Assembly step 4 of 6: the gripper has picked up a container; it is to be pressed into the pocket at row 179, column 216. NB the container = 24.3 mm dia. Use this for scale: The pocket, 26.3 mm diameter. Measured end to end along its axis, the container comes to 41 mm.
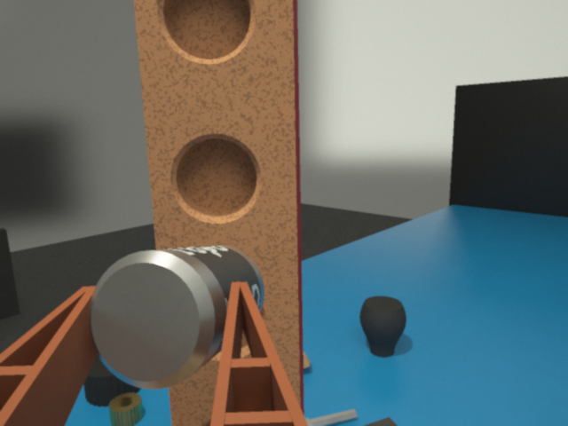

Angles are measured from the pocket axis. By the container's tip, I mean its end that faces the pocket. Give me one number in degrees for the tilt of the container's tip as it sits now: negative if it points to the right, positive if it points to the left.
-14°
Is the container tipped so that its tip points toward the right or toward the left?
Its tip points toward the right.
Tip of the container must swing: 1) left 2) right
1
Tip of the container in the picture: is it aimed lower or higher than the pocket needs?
lower
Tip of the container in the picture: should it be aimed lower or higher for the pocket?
higher
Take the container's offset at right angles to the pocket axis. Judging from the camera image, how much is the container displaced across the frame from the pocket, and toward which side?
4 mm toward the right
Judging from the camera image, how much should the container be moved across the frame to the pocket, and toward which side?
4 mm toward the left
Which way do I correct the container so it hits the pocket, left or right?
left
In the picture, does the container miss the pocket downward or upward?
It misses downward in the picture.
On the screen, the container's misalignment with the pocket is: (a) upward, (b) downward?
(b) downward
